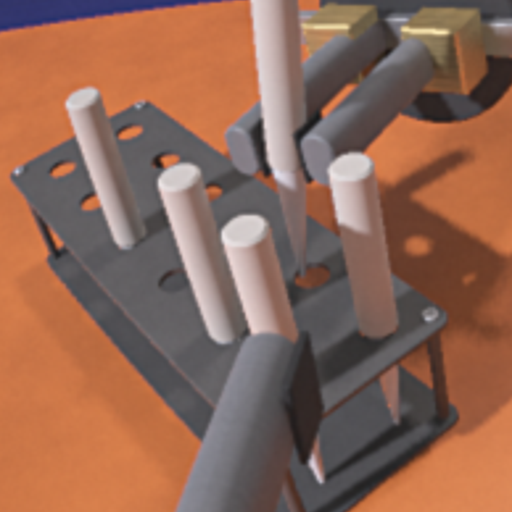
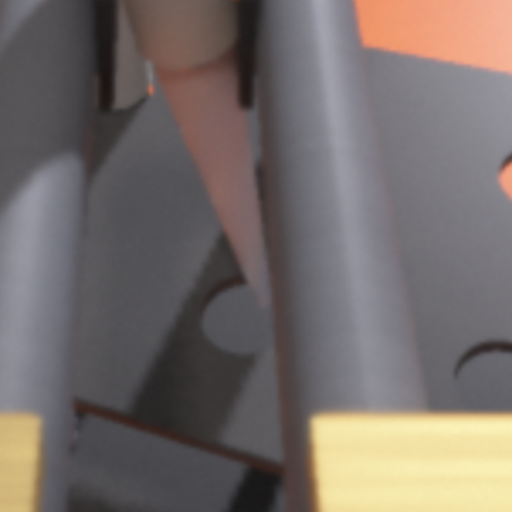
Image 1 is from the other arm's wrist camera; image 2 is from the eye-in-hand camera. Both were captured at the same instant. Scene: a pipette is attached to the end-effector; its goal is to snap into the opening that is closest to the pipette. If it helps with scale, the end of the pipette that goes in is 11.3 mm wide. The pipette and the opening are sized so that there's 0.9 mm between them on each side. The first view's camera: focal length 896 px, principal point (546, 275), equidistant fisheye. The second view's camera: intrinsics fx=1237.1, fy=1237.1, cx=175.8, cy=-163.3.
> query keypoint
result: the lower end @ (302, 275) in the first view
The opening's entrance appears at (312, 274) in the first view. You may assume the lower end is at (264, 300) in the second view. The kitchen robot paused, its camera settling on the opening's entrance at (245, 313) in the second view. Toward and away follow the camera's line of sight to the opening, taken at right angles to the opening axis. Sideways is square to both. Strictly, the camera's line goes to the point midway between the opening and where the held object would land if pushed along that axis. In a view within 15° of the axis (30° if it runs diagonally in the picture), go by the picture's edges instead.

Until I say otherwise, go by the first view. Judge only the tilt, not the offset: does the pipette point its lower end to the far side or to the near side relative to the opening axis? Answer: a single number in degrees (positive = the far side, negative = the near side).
5
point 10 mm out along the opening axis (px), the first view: (307, 253)
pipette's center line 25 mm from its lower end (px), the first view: (296, 223)
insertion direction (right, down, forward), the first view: [0.00, 0.73, 0.68]
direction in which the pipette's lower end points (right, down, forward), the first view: [-0.11, 0.69, 0.72]
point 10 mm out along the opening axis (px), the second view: (240, 268)
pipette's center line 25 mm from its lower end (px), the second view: (231, 183)
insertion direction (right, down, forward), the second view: [0.10, 0.83, 0.55]
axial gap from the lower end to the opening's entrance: 0.3 mm
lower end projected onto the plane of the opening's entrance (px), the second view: (264, 301)
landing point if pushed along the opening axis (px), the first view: (302, 275)
